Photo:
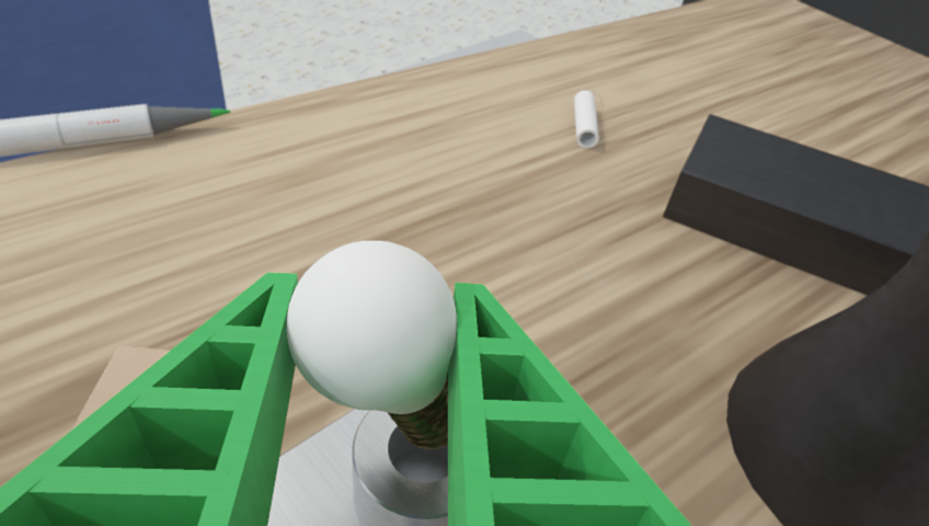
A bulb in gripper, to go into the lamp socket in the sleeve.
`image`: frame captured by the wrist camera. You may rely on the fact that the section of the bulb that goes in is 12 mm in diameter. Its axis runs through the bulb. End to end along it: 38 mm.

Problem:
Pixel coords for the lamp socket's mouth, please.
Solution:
[425, 447]
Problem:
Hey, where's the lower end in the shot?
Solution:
[436, 419]
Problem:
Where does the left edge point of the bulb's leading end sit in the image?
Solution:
[405, 422]
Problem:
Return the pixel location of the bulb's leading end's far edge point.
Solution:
[439, 389]
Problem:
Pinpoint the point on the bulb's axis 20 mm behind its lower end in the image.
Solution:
[390, 350]
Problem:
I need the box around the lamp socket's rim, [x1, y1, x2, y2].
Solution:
[387, 415, 462, 482]
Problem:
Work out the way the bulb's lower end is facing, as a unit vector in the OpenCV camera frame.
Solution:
[0.31, 0.67, 0.67]
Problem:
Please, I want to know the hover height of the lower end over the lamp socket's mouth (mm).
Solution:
9.1
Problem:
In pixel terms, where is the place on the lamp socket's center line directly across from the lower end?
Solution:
[429, 419]
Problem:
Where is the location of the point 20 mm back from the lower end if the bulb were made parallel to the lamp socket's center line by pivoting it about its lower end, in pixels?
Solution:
[447, 343]
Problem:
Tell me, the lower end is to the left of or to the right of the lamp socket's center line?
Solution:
Right
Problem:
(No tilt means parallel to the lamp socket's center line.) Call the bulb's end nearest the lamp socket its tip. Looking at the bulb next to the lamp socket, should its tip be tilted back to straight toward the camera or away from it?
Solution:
Its tip should be tilted back toward the camera.
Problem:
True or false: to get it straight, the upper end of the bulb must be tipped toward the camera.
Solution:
False
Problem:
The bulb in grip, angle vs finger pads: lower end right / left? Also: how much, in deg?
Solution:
24.4° right
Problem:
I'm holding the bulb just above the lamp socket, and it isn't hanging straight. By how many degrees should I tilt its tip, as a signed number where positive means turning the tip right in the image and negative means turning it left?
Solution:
-24.2°
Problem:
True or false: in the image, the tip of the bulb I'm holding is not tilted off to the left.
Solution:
True
